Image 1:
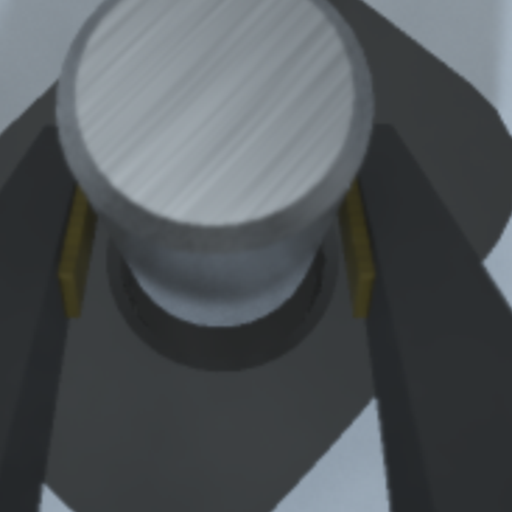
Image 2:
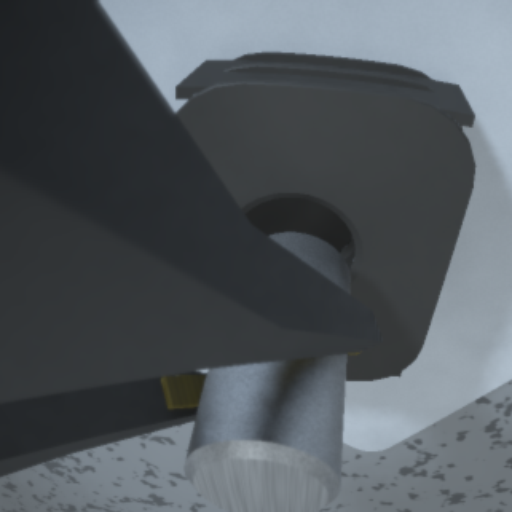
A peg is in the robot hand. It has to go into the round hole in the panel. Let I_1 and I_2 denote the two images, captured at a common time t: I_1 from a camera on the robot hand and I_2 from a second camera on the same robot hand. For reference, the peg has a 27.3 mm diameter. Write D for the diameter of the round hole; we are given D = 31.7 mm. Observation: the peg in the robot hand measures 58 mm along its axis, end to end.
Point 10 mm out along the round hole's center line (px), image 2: (287, 278)

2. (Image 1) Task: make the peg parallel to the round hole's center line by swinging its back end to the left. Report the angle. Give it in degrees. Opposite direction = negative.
0.0

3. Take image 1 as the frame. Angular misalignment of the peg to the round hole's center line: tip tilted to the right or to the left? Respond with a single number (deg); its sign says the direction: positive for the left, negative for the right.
0.0
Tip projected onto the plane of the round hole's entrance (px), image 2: (298, 257)
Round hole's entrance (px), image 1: (222, 256)
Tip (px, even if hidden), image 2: (295, 273)
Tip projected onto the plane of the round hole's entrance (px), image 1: (220, 244)
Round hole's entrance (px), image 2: (292, 253)
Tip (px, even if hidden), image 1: (219, 235)
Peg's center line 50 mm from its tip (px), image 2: (266, 452)
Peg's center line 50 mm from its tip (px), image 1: (215, 120)

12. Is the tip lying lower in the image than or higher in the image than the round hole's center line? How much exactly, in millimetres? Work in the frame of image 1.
Higher, 2 mm

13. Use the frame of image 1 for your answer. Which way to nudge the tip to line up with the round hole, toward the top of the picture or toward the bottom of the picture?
Down
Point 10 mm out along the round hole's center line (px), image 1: (222, 243)

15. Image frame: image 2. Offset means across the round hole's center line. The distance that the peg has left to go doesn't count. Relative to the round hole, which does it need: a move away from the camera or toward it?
toward

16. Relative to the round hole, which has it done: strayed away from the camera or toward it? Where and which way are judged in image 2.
away

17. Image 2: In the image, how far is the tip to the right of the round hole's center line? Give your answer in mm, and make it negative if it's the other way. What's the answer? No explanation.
2

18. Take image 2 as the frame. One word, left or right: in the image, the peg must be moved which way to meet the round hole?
left
